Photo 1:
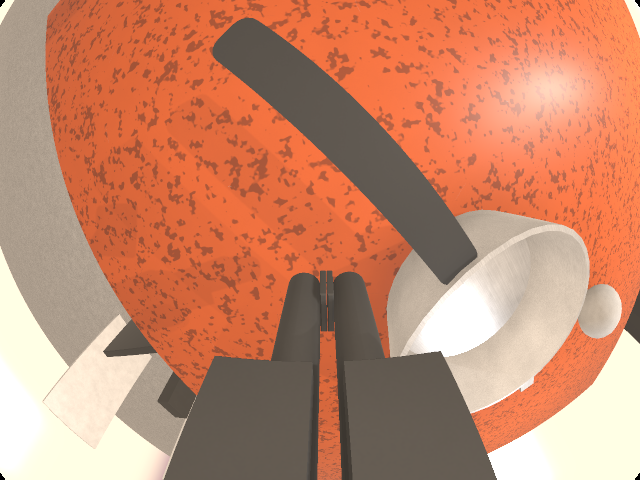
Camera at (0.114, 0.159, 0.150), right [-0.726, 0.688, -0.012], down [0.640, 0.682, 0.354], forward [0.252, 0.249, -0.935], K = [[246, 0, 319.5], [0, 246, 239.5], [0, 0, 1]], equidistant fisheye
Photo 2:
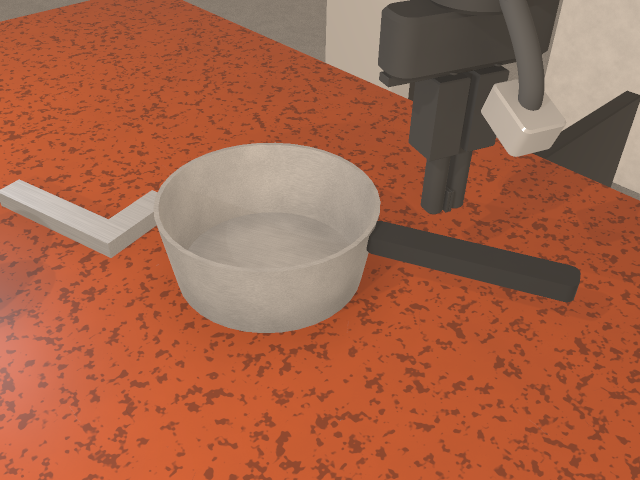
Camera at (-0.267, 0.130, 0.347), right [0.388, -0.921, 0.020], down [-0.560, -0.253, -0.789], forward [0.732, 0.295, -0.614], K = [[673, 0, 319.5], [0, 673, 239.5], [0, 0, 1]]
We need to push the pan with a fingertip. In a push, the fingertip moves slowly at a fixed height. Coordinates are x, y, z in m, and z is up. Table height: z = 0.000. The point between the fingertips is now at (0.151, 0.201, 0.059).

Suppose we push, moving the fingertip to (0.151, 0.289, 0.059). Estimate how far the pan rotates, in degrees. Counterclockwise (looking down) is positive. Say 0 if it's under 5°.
22
